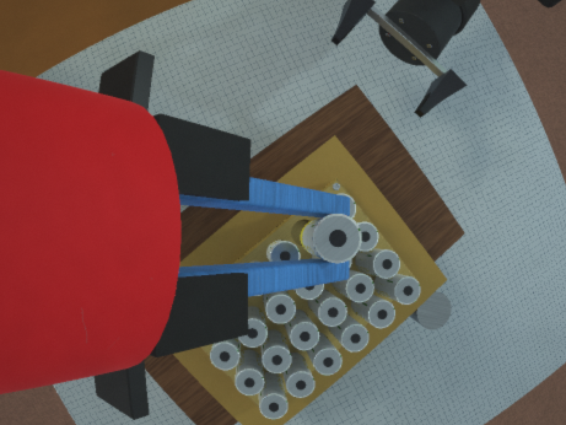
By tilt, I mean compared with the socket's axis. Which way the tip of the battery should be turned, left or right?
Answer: It should be turned to the left.
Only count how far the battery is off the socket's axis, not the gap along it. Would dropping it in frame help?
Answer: No
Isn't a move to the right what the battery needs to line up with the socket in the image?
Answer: Yes
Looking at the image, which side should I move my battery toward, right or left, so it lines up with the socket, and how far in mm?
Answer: Right, 3.8 mm
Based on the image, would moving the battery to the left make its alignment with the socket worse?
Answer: Yes
